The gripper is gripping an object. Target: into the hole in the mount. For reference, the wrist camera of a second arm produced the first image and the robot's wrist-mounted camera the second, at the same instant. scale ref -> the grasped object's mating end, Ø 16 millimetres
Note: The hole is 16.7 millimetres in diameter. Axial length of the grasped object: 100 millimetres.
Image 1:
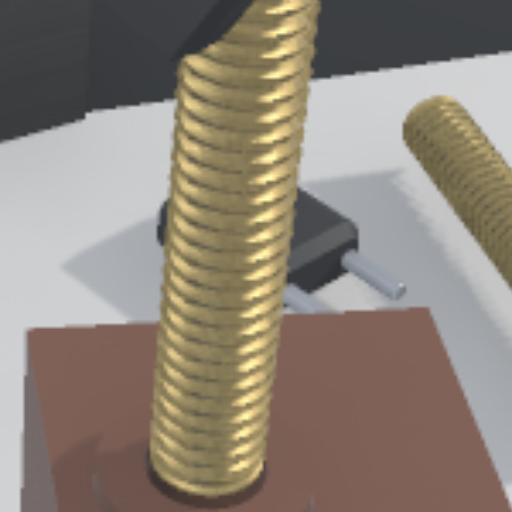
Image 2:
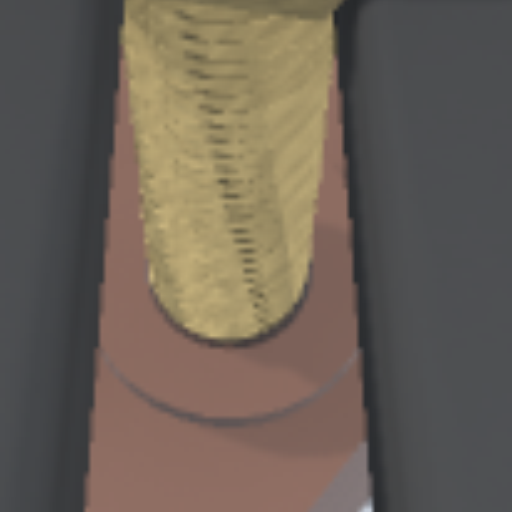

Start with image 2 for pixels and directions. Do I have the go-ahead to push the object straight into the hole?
Yes. It's lined up and straight, so slide it straight in.
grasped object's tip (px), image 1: (206, 459)
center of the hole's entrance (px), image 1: (206, 466)
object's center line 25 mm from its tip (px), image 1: (220, 316)
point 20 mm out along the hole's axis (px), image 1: (217, 353)
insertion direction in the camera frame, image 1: [-0.02, 0.80, 0.60]
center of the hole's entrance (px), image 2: (229, 267)
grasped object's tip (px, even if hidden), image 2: (228, 265)
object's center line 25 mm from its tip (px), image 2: (228, 181)
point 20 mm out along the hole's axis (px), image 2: (229, 202)
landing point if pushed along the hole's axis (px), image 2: (228, 268)
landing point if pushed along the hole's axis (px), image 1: (205, 465)
